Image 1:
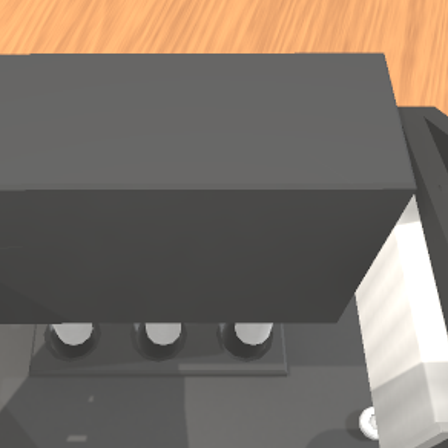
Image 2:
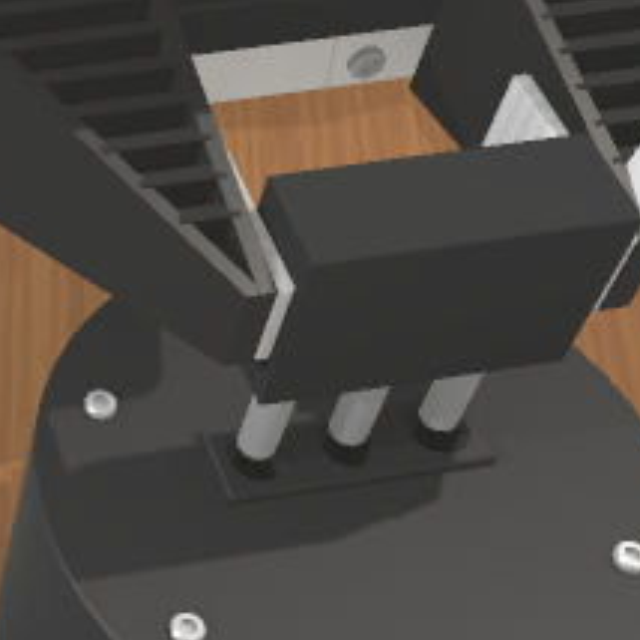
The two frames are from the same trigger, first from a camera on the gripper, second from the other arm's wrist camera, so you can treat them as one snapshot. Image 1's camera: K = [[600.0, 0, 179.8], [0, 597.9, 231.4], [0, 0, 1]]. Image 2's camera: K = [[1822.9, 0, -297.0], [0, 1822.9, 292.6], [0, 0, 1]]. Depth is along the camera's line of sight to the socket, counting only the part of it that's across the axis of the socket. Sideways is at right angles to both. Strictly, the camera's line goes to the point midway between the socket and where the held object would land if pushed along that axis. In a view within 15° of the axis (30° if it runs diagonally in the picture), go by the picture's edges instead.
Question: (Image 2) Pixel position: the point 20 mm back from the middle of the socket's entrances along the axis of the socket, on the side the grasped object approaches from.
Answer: (393, 344)
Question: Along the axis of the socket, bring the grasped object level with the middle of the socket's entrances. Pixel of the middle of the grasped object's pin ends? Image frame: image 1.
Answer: (164, 335)
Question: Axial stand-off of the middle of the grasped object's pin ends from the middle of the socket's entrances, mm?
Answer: 2.7 mm
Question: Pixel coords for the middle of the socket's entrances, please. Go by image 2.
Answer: (348, 442)
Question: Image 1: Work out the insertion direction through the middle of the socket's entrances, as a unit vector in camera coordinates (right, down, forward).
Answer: [0.00, 0.50, 0.86]
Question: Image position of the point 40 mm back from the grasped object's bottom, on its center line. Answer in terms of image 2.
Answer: (446, 215)
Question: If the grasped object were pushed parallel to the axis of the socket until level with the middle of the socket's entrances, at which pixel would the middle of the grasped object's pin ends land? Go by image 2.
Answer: (342, 442)
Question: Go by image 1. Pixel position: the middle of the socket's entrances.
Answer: (158, 334)
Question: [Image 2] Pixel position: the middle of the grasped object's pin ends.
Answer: (348, 429)
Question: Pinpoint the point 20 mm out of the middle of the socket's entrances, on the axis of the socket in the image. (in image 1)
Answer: (153, 270)
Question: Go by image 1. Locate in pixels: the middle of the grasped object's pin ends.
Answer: (163, 328)
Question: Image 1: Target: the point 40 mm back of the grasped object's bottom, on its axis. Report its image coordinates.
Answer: (149, 141)
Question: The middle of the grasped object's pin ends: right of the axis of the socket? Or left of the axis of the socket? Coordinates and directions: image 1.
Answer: Right
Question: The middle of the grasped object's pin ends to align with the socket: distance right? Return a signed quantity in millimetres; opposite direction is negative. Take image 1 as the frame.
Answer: -0.7
